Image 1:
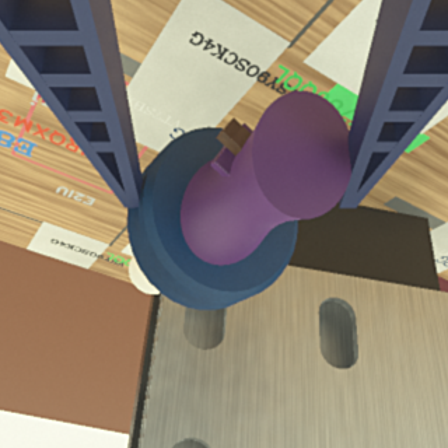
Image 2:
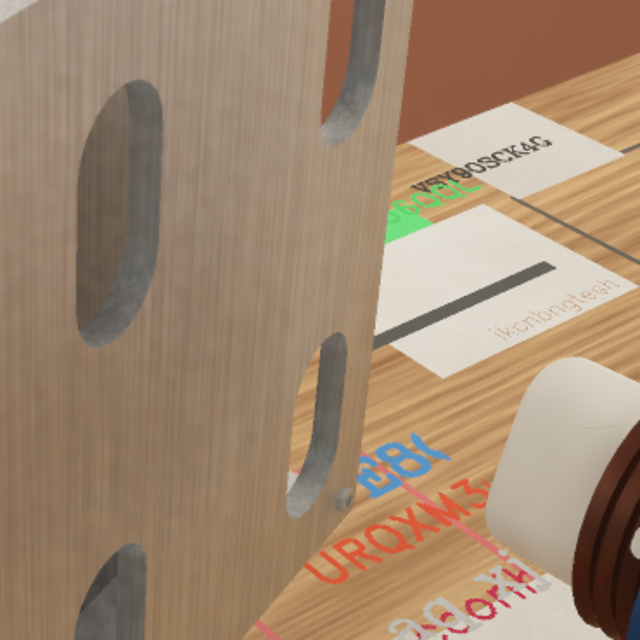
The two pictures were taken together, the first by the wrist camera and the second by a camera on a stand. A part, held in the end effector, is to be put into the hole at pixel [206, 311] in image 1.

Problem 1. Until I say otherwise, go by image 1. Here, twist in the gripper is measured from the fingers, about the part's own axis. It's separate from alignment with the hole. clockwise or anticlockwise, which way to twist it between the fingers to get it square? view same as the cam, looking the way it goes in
anticlockwise
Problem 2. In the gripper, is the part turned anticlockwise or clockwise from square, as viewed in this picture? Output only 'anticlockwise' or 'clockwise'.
clockwise
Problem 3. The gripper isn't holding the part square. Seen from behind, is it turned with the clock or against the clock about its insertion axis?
It's turned with the clock.
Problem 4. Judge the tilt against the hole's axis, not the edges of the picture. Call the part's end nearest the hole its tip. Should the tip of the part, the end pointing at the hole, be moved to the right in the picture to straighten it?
Yes
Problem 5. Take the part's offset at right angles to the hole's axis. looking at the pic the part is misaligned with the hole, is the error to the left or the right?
to the left
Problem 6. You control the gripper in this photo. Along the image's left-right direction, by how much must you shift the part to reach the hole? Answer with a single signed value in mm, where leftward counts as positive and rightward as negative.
-23.3 mm
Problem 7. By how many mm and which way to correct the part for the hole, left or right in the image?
23.3 mm right
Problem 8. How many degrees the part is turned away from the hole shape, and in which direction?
24° clockwise
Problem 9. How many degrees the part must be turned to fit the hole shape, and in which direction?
24° counterclockwise
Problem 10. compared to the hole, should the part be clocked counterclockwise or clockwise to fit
counterclockwise
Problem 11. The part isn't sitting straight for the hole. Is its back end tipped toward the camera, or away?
Toward
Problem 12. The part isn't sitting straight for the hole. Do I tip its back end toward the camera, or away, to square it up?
Away
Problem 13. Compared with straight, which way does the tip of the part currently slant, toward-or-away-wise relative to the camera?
Away from the camera
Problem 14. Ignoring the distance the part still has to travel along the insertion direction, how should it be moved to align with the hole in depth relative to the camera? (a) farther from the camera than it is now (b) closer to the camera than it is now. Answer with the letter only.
b
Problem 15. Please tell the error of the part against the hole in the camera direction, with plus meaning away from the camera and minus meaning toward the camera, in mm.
+2.5 mm
